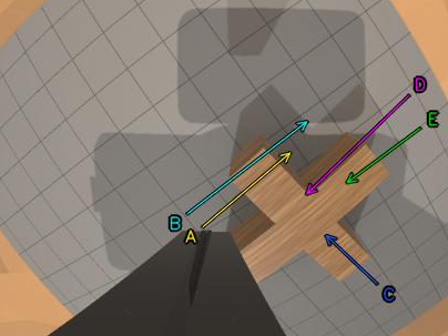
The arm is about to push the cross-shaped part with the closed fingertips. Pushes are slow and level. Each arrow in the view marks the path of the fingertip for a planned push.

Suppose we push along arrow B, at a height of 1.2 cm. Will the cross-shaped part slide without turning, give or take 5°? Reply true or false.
false
